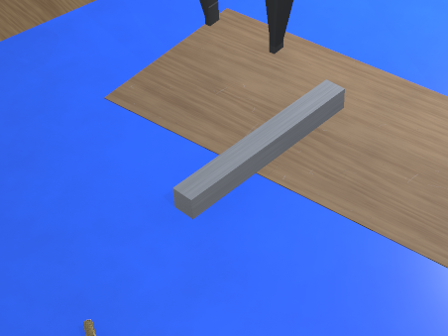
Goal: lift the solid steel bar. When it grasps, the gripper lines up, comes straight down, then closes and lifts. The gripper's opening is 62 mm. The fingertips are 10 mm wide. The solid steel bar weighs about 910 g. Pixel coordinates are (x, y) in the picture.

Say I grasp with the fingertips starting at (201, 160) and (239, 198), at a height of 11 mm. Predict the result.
It swings in the fingers, since they grip too far from its center of mass.
